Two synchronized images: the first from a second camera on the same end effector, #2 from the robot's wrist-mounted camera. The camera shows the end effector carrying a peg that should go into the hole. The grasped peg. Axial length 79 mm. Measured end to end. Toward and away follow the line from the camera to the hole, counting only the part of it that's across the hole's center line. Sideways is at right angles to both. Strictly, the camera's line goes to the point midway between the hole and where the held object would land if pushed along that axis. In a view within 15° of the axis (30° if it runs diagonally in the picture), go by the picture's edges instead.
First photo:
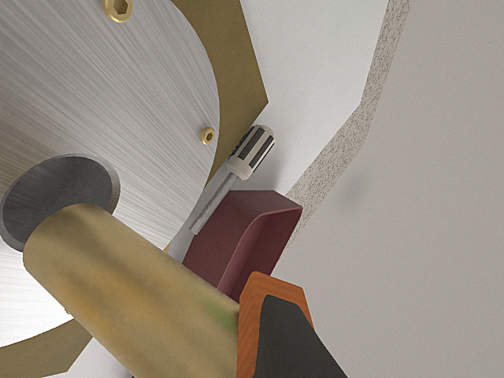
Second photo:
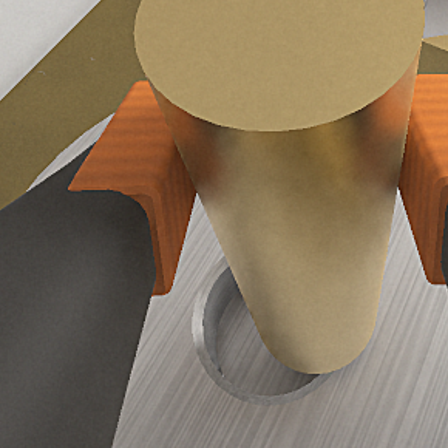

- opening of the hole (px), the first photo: [68, 205]
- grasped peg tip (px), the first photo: [71, 241]
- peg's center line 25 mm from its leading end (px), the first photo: [133, 292]
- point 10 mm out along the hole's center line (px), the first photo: [88, 224]
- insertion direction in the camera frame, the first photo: [-0.78, -0.46, 0.41]
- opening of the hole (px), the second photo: [272, 314]
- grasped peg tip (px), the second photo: [315, 306]
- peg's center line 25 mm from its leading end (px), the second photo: [310, 258]
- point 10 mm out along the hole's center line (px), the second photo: [269, 301]
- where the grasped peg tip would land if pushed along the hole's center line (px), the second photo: [315, 312]
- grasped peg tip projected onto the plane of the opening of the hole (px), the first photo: [62, 231]
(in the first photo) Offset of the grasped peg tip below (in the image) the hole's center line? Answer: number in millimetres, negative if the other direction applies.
+5.6
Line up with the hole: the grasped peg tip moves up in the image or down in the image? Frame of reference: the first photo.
up
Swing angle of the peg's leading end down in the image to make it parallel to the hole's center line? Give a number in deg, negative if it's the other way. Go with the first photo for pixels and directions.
-4.0
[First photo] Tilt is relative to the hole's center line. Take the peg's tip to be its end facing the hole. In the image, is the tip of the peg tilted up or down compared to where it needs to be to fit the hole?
down
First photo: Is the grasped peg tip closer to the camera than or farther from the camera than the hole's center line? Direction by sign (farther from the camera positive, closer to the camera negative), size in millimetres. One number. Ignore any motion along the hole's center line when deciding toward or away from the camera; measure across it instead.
+6.3
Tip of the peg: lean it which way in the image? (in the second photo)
Left
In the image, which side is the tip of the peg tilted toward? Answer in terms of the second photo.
Right
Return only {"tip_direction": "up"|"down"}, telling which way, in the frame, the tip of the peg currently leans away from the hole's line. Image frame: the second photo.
{"tip_direction": "down"}
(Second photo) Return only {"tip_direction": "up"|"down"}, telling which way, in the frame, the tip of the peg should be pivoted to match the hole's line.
{"tip_direction": "up"}
